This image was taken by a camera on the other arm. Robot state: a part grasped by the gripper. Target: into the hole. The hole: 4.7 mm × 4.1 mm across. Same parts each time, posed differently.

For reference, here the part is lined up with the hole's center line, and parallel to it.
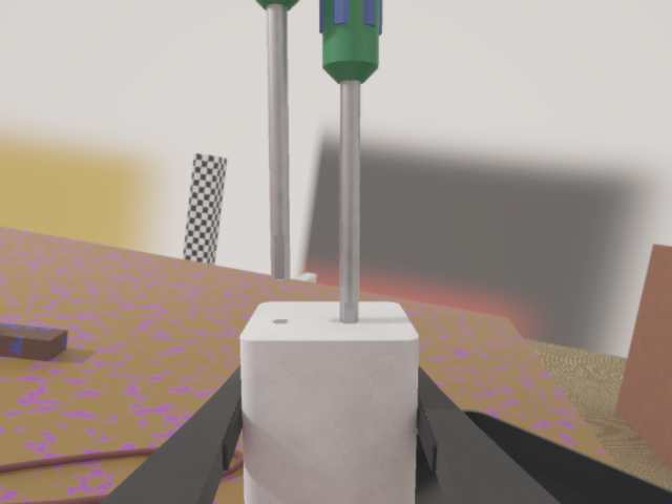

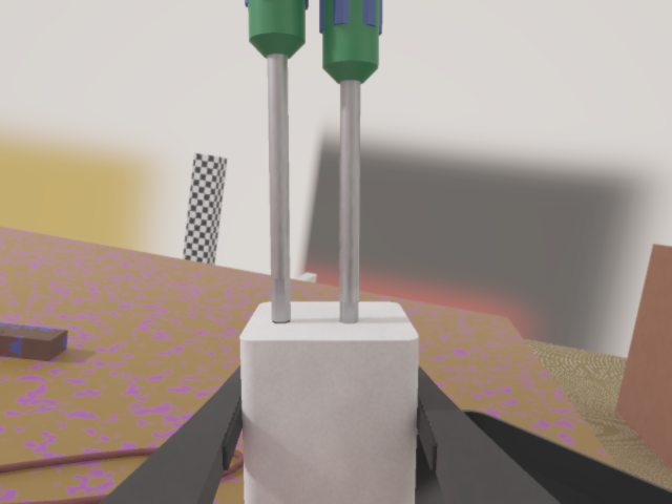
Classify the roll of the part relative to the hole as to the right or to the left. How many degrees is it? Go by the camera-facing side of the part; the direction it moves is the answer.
0°
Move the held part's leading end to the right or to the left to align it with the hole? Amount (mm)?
0.0 mm
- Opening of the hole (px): (281, 321)
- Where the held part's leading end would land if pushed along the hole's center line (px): (281, 321)
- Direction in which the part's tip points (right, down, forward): [0.00, 0.99, 0.13]

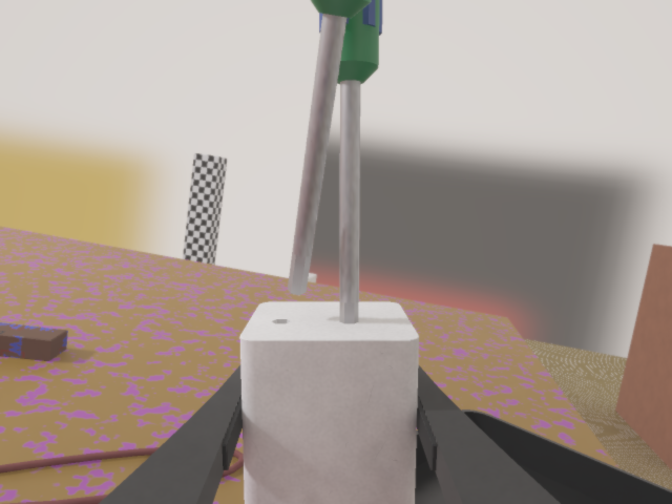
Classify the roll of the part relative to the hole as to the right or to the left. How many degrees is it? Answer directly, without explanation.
Left, 4°
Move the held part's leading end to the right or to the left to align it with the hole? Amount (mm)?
Left, 3.6 mm
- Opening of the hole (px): (281, 321)
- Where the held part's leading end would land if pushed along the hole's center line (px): (296, 319)
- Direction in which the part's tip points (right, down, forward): [-0.15, 0.89, 0.43]

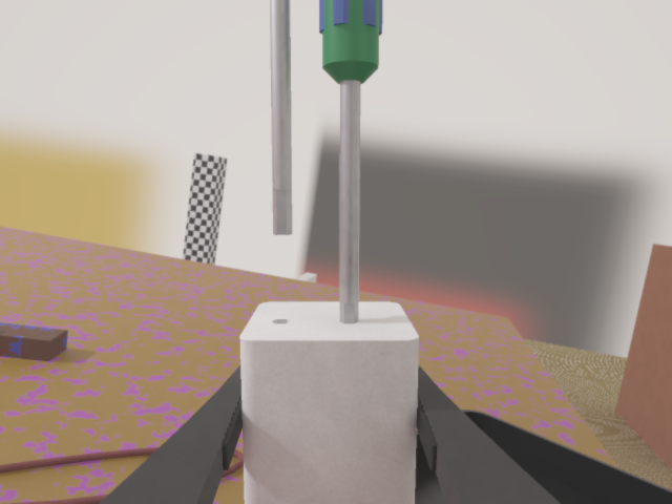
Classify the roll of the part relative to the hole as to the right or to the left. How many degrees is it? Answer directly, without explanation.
Left, 1°
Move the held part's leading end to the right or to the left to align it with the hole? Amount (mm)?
Left, 0.6 mm
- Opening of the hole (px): (281, 321)
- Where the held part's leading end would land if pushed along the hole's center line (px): (283, 319)
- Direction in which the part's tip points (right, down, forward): [0.00, 0.99, 0.11]

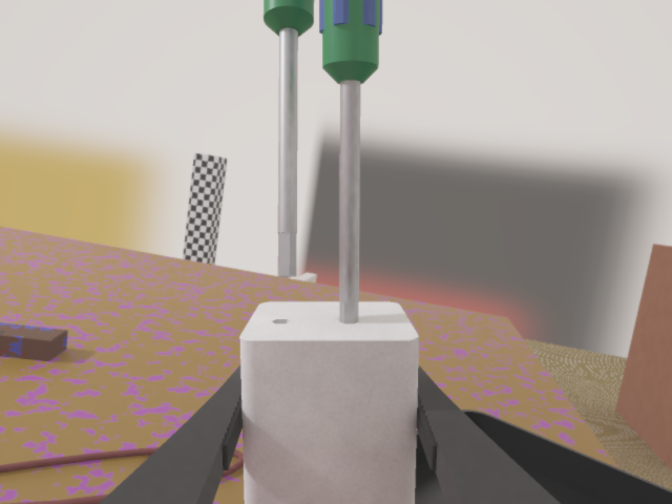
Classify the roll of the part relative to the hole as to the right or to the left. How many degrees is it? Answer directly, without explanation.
Left, 11°
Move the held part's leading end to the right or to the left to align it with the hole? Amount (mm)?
Left, 1.4 mm
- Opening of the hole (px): (281, 321)
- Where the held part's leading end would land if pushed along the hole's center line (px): (287, 320)
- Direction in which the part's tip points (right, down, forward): [0.00, 1.00, -0.08]

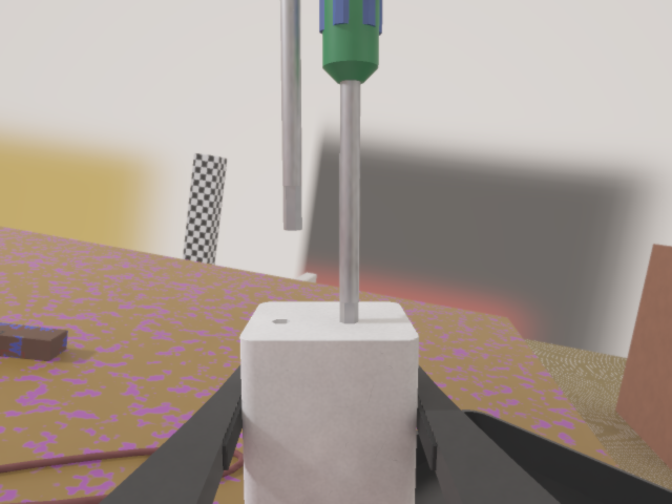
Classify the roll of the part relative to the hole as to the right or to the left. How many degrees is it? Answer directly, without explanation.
Left, 7°
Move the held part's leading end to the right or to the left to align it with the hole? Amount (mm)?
Left, 2.9 mm
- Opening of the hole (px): (281, 321)
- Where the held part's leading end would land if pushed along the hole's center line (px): (293, 318)
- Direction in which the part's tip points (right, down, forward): [0.00, 0.99, 0.14]

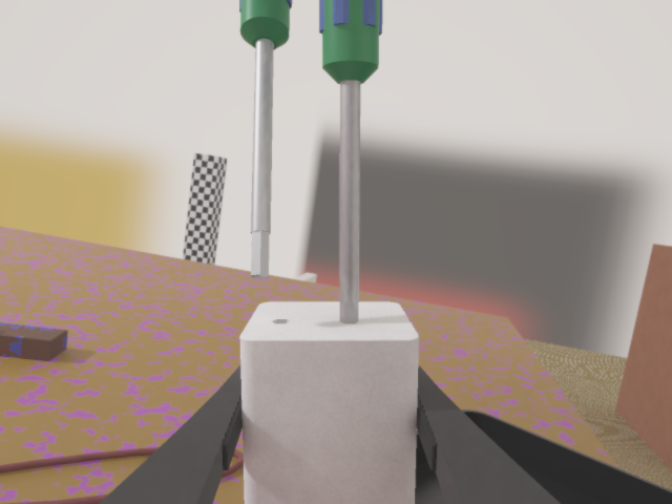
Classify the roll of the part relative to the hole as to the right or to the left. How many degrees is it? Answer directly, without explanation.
Left, 20°
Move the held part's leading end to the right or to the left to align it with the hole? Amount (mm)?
Right, 4.6 mm
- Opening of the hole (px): (281, 321)
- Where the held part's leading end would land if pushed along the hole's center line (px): (260, 326)
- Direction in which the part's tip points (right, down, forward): [0.01, 0.98, -0.22]

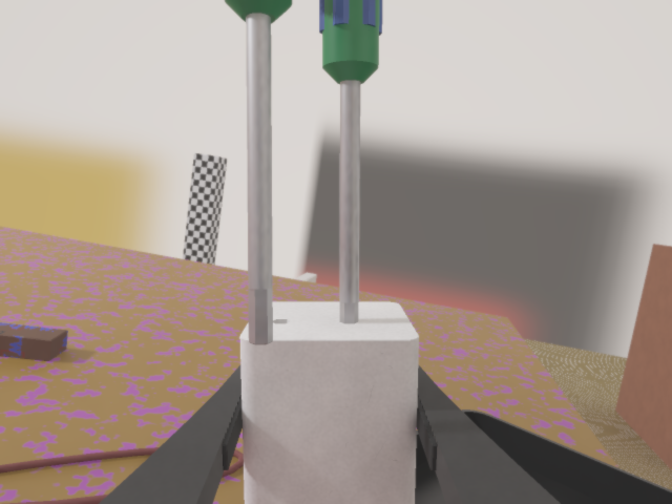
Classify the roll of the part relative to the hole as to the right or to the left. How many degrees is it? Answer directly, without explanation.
Right, 11°
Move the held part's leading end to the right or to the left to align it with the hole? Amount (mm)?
Right, 4.2 mm
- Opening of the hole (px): (281, 321)
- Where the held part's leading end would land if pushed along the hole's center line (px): (261, 354)
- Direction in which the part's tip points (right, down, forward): [0.00, 1.00, 0.05]
